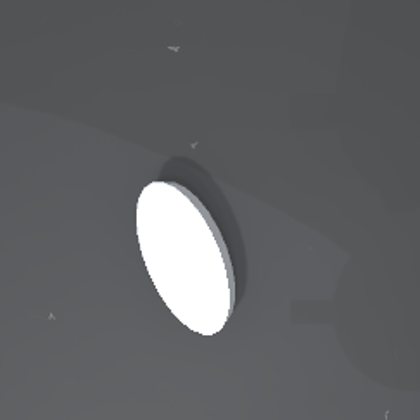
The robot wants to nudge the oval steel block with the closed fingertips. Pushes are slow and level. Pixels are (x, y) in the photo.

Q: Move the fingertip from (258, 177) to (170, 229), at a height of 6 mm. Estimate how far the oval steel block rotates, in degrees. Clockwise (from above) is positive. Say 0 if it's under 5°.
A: -38
